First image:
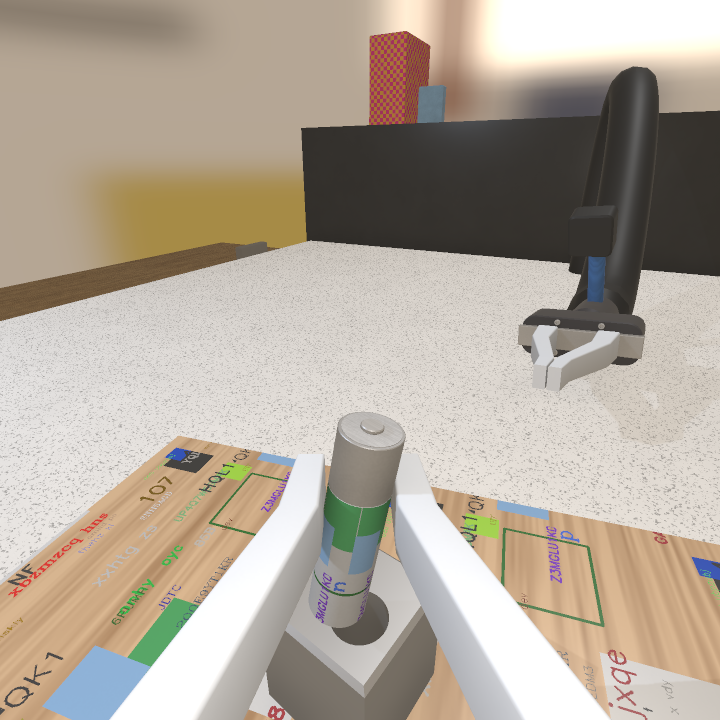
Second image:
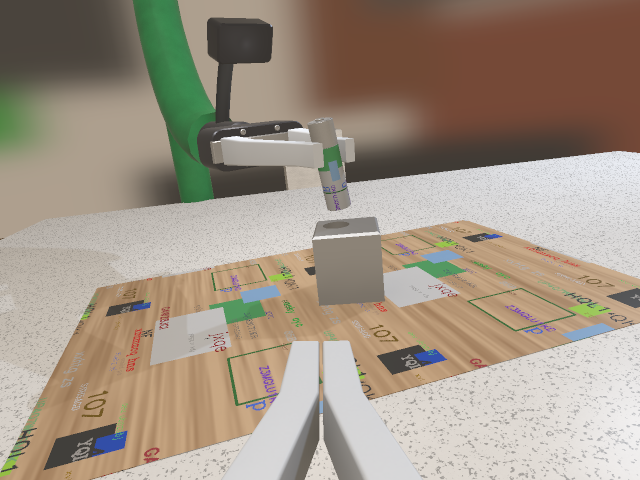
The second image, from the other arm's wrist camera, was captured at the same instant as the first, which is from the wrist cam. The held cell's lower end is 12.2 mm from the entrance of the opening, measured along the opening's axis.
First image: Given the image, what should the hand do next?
Tilt the held cell's upper end 9.5 degrees to the left, pivoting on its tip. Shift the held cell 7.3 mm to the right and 3.6 mm further from the camera. Then push it straight in.
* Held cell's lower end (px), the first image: [336, 601]
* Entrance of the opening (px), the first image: [359, 616]
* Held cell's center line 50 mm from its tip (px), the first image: [362, 474]
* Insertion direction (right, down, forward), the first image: [0.00, 0.92, 0.40]
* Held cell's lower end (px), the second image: [339, 206]
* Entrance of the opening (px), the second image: [336, 225]
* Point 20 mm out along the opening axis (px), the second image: [333, 198]
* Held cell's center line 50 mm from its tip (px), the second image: [324, 141]
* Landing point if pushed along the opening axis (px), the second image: [340, 222]
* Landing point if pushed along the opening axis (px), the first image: [337, 627]
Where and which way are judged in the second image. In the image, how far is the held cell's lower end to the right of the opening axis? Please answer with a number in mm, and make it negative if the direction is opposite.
3.6
